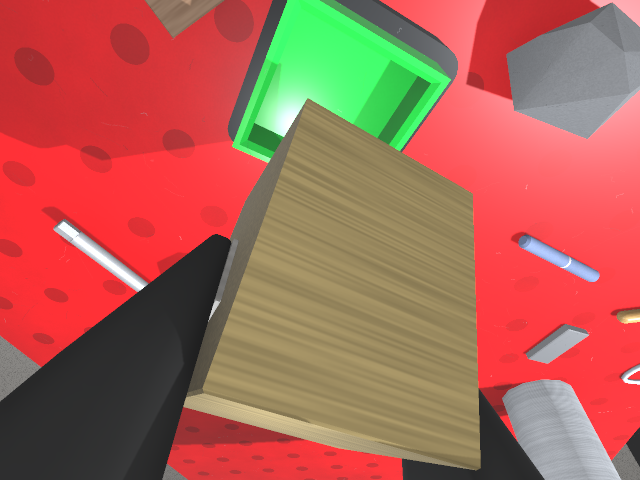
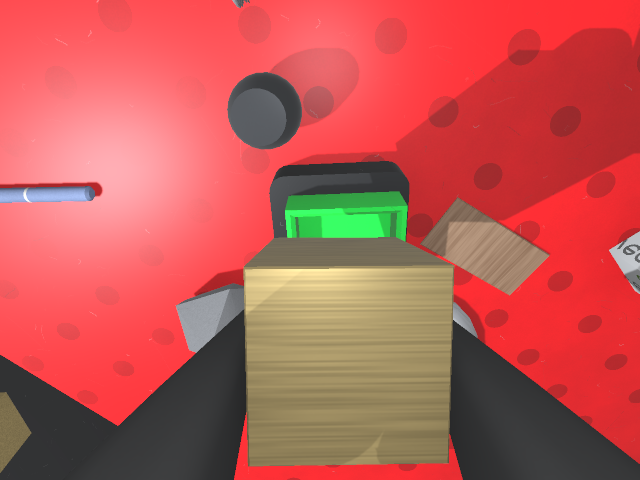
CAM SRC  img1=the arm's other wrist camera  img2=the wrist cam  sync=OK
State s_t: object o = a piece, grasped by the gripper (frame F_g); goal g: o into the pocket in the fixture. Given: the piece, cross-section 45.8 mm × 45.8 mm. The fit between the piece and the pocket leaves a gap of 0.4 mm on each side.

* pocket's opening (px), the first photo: [334, 115]
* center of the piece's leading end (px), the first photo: [345, 196]
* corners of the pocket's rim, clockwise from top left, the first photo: [300, 8], [432, 85], [358, 192], [246, 142]
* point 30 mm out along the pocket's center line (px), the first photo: [335, 157]
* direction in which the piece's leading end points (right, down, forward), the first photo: [0.20, -0.82, 0.54]
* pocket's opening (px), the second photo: [346, 261]
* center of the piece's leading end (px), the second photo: [335, 297]
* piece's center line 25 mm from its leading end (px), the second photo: [339, 319]
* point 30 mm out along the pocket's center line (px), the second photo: [351, 299]
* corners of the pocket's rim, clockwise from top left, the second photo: [294, 218], [397, 214], [393, 299], [301, 302]
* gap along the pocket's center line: 36.6 mm
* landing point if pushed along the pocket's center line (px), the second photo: [332, 250]
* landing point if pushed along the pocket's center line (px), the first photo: [342, 138]
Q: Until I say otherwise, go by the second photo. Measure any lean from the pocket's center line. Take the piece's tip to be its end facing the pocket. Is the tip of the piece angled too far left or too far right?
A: Too far left
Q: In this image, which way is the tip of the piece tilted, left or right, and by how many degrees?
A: Left, 3 degrees
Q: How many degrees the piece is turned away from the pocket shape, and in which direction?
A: 2° clockwise
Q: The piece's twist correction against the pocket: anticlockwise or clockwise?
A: The twist correction is anticlockwise.
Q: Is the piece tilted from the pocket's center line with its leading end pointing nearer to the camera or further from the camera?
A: further
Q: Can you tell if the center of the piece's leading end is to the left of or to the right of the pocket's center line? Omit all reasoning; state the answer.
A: left
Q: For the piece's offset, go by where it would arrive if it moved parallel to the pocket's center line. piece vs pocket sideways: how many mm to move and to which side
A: 6.3 mm, right
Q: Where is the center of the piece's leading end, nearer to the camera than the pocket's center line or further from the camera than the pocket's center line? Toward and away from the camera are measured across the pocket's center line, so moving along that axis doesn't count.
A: nearer
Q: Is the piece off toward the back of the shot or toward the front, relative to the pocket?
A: Toward the front
